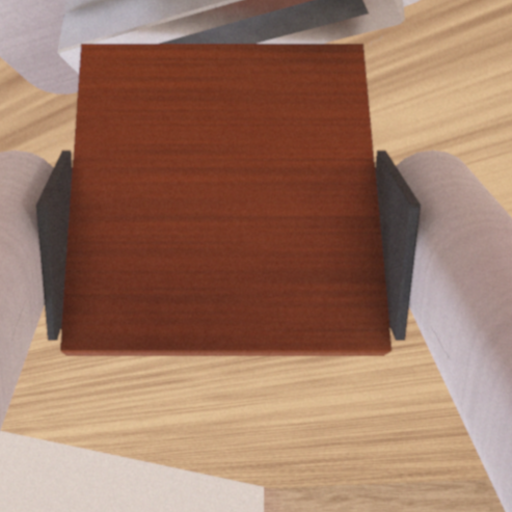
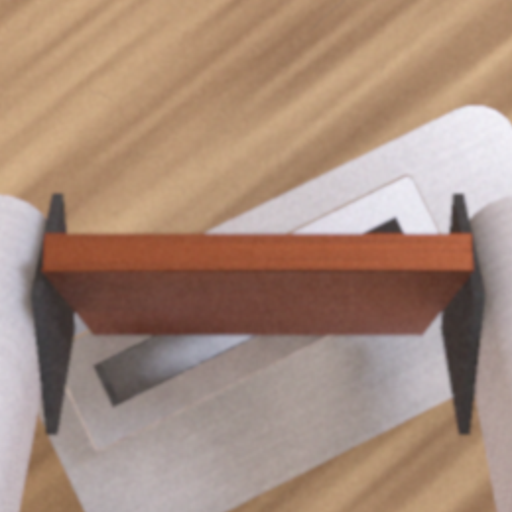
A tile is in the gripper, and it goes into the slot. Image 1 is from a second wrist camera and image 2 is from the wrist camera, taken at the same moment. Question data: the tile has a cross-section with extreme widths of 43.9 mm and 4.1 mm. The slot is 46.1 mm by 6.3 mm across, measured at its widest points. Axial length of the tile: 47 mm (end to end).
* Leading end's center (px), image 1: [221, 49]
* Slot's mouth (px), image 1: [223, 39]
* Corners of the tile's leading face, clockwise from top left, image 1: [80, 42], [363, 42], [358, 55], [84, 55]
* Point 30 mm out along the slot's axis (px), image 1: [216, 206]
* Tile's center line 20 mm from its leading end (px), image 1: [223, 167]
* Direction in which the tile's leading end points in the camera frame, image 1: [0.00, -0.93, 0.38]
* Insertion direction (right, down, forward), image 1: [0.05, -0.87, 0.50]
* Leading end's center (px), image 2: [258, 320]
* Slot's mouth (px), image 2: [255, 310]
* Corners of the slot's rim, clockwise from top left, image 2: [92, 365], [396, 216], [416, 257], [112, 407]
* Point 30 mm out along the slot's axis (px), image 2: [267, 305]
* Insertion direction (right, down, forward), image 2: [-0.05, 0.09, 0.99]
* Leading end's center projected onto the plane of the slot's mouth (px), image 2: [257, 321]
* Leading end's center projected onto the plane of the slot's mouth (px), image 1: [222, 33]

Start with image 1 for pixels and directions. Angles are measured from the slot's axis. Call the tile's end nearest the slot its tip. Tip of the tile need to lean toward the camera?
No

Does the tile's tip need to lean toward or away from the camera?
It needs to lean away from the camera.

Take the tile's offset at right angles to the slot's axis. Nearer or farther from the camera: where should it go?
farther

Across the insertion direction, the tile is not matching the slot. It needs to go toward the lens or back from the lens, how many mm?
Back from the lens, 1 mm.

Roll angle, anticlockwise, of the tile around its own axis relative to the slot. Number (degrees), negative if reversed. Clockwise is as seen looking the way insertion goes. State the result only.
-26
